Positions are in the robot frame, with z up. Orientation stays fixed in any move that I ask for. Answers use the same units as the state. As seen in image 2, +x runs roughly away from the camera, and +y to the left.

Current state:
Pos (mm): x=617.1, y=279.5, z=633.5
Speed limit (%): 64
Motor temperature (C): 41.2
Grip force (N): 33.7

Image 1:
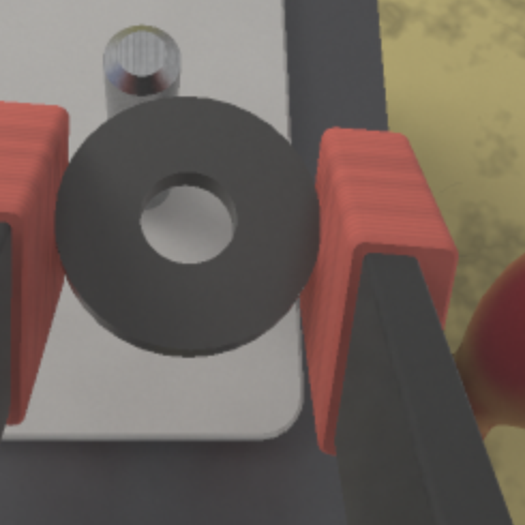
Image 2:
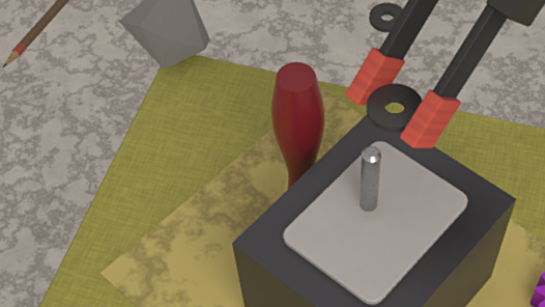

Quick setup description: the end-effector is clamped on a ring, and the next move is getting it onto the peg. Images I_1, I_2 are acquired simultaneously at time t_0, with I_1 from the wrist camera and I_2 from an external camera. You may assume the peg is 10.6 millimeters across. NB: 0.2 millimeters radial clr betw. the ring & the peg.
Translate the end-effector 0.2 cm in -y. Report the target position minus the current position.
x=0.0, y=-2.0, z=0.0

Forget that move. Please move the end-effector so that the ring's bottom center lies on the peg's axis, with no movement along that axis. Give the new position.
x=594.0, y=292.9, z=633.5
